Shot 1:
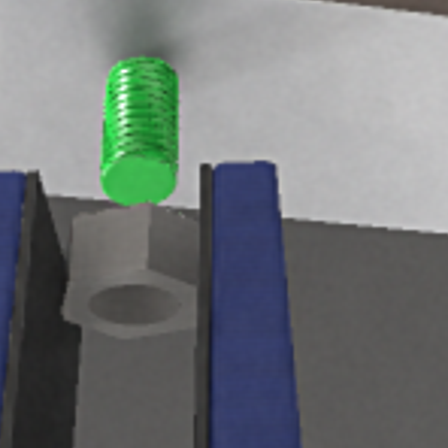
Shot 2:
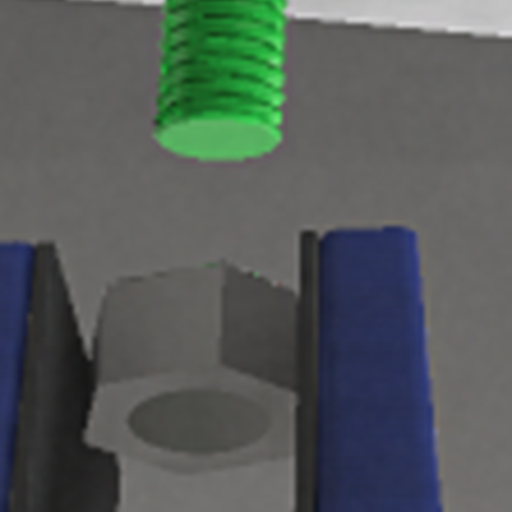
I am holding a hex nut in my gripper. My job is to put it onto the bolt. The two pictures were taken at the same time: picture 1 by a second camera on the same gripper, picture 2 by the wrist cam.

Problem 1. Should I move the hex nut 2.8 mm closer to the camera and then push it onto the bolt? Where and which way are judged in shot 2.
No. Tilt the hex nut's back end 13° farther from the camera, pivoting on its leading end. Then make that move, and guide it straight on.

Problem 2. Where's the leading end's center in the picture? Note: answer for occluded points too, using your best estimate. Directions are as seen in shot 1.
[138, 237]

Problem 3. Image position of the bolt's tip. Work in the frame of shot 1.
[138, 182]

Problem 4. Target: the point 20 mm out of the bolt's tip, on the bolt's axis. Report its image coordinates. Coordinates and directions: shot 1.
[129, 417]

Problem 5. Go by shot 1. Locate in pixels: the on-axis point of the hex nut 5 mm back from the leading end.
[134, 304]

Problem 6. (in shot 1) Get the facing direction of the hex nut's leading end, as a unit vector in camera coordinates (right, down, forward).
[-0.04, -0.75, 0.66]

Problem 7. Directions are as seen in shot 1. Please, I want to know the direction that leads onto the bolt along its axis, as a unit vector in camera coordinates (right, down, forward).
[-0.08, -0.59, 0.81]

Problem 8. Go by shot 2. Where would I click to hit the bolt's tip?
[217, 139]

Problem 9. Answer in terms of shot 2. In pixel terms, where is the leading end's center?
[205, 317]

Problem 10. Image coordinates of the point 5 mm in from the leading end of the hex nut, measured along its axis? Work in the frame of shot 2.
[200, 420]

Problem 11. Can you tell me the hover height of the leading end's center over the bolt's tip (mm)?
7.5 mm

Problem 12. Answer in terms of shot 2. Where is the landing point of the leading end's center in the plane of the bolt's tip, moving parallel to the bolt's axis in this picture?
[214, 159]

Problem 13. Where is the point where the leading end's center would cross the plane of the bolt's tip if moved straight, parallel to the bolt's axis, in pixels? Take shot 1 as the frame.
[141, 157]
